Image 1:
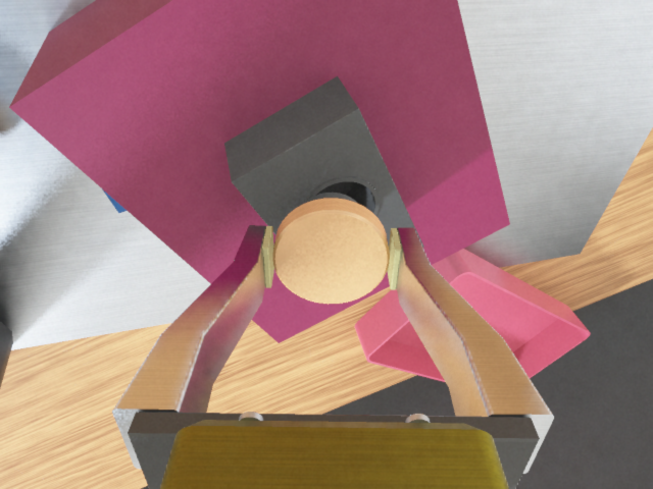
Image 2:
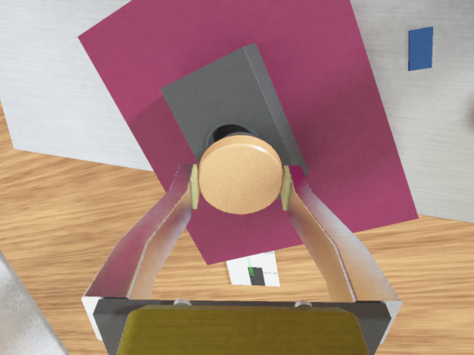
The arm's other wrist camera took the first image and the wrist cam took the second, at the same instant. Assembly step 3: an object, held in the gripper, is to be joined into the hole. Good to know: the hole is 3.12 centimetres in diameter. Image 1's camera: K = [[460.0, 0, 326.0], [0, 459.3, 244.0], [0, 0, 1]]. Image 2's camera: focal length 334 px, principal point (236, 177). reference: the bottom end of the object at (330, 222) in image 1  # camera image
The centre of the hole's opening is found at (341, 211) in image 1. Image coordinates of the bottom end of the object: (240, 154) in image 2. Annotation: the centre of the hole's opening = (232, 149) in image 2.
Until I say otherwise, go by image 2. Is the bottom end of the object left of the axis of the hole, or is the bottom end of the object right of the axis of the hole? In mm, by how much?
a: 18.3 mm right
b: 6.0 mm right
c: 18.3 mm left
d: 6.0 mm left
b

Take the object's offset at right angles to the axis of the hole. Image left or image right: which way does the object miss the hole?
Image right

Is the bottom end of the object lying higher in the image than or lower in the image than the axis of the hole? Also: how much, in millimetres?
Lower, 0.1 mm

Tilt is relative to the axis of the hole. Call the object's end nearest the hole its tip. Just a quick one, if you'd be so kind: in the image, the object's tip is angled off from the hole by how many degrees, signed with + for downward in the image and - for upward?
-8.7°

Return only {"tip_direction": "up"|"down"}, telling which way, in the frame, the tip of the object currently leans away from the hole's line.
{"tip_direction": "up"}

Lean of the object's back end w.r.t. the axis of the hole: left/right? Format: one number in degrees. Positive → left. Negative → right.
-14.5

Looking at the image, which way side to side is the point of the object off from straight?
Left

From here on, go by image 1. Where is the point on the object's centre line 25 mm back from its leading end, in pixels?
(331, 257)

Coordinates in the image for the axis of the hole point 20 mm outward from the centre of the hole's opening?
(354, 242)

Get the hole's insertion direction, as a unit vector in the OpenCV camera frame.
[-0.25, -0.66, 0.71]

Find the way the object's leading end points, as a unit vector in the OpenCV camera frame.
[0.00, -0.57, 0.82]

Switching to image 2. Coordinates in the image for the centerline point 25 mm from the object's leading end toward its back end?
(240, 179)

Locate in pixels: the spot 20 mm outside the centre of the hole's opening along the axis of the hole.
(222, 162)

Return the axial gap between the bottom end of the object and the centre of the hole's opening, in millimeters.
5.8 mm

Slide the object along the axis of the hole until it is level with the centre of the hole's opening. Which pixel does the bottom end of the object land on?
(242, 150)

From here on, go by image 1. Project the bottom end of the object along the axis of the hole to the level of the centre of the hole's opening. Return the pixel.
(327, 213)
